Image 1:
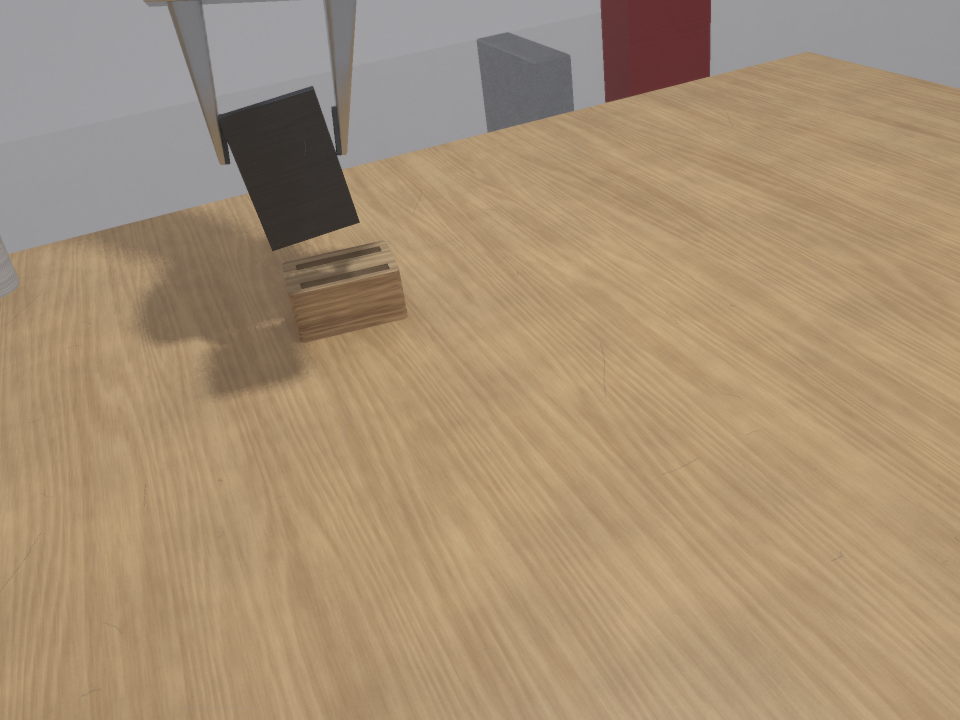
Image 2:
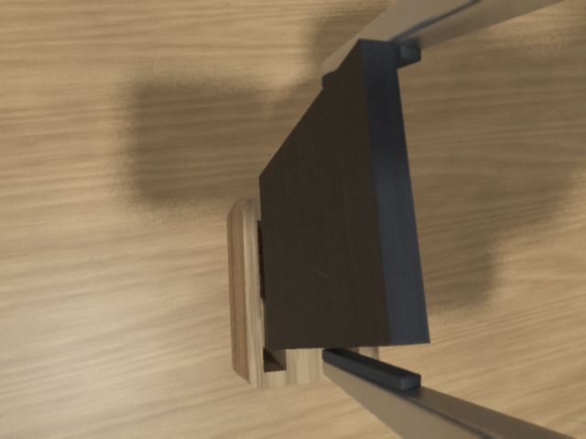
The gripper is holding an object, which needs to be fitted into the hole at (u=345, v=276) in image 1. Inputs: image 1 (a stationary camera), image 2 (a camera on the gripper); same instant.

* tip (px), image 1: [315, 234]
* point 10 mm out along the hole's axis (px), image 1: [341, 260]
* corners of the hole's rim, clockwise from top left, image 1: [299, 283], [387, 263], [389, 268], [301, 289]
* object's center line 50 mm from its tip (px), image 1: [284, 150]
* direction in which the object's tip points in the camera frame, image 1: [0.23, 0.81, 0.54]
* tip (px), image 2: [274, 260]
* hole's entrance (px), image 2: [271, 294]
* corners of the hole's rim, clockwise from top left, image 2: [256, 220], [279, 220], [286, 370], [263, 372]
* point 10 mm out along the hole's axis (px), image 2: [279, 295]
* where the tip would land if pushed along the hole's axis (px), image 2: [250, 264]
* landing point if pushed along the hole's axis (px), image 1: [328, 285]
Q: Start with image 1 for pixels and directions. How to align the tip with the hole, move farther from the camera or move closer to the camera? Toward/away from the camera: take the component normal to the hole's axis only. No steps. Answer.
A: farther
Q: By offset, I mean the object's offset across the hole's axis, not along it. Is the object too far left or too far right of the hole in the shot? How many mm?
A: Left, 11 mm
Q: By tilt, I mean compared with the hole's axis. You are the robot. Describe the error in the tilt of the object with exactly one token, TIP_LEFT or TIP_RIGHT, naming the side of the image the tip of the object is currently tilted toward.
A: TIP_RIGHT
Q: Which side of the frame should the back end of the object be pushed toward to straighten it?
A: Right
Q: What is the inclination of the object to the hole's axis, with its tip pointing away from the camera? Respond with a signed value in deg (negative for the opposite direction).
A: 0
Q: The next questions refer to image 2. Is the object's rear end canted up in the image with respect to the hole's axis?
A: yes
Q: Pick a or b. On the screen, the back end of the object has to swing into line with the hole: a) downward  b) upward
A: a
